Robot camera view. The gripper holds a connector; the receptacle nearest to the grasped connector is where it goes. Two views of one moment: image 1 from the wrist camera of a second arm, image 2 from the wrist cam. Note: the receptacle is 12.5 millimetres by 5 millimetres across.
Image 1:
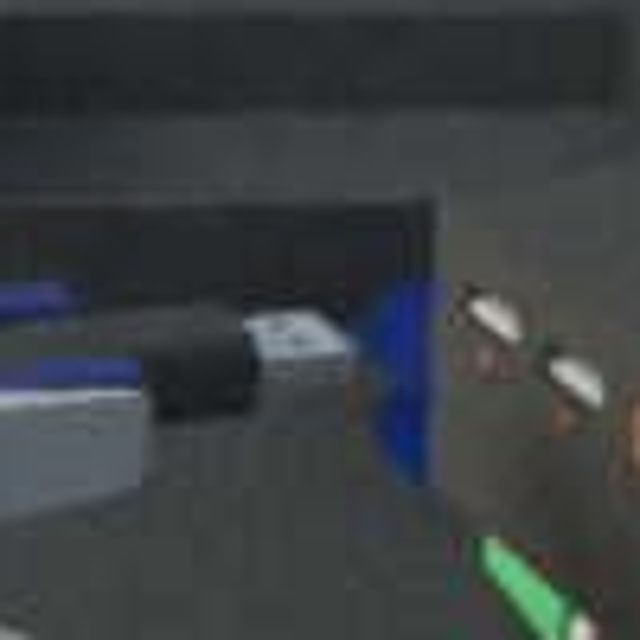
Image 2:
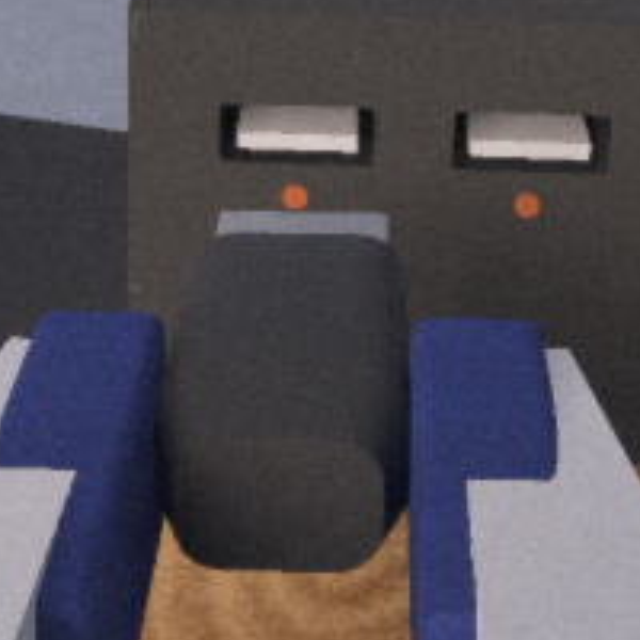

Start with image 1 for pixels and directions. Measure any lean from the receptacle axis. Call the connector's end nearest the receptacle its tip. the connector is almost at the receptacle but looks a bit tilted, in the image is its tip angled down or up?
its tip is angled down.

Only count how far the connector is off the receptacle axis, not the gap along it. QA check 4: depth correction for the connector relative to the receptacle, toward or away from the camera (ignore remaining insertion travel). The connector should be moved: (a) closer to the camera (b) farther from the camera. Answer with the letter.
b

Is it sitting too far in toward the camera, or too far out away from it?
Too far in toward the camera
